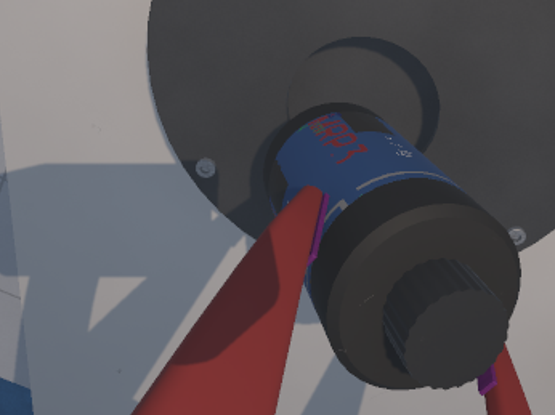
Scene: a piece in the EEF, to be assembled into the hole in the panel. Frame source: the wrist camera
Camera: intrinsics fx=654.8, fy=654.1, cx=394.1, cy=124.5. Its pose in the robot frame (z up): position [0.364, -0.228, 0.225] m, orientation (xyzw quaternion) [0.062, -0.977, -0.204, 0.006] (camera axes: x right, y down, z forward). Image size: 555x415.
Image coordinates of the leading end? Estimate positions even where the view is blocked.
(332, 167)

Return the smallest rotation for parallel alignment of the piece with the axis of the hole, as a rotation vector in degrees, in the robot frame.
[-7, 20, 0]

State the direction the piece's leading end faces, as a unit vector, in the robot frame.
[0.34, 0.12, -0.93]

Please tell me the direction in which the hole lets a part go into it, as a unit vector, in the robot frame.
[0.00, 0.00, -1.00]

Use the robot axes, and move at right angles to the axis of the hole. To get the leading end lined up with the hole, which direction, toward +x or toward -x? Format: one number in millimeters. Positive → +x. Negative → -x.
-7

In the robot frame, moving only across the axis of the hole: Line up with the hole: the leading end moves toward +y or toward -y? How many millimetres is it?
11 mm -y

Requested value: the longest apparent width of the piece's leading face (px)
127

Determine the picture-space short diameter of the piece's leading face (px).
113

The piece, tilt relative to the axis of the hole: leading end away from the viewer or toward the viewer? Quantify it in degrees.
9° away

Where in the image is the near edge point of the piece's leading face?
(339, 106)

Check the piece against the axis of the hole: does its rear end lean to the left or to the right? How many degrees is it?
20° right

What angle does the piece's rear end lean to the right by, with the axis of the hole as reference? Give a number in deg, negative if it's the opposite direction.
+20

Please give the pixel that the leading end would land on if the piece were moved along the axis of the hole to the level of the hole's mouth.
(338, 139)

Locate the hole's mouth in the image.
(363, 111)

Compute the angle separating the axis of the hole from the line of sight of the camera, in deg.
23

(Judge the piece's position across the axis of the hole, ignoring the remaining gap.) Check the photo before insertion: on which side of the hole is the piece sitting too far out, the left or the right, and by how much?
The left, 6 mm

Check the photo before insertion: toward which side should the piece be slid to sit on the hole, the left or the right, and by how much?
The right, 6 mm

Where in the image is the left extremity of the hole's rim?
(286, 96)

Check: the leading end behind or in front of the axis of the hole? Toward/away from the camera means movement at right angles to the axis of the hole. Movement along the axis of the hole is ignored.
Behind

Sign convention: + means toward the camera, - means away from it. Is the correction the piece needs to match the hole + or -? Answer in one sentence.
The correction is +.

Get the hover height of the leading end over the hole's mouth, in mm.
21
